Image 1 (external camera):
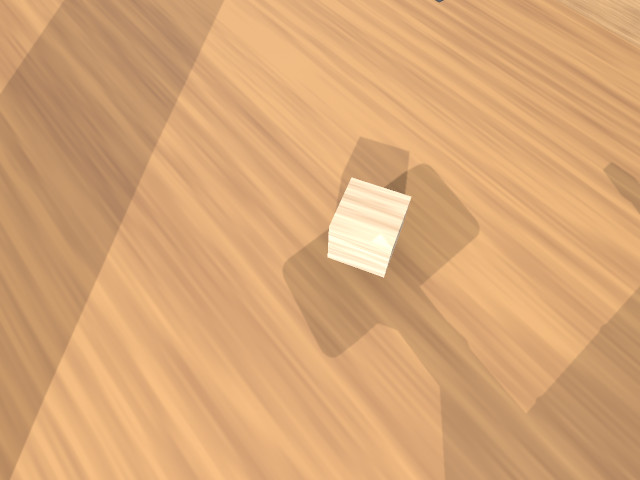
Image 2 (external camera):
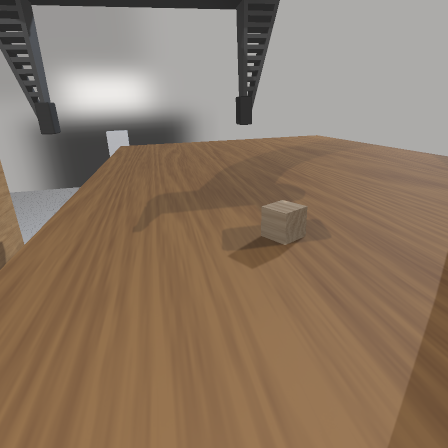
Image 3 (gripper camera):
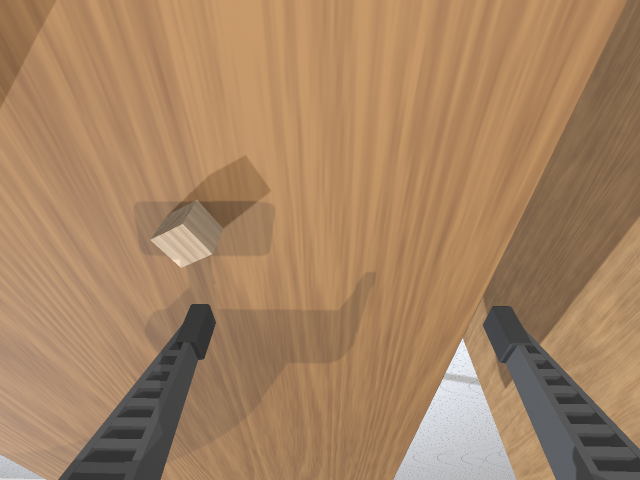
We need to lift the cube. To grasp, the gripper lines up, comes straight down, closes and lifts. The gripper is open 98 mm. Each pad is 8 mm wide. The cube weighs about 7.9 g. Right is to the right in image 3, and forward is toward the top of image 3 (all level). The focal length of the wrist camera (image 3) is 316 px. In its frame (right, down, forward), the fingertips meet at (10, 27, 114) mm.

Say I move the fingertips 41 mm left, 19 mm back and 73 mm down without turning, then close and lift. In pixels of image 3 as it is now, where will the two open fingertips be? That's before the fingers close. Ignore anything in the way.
(184, 231) and (353, 231)

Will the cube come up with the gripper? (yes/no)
no
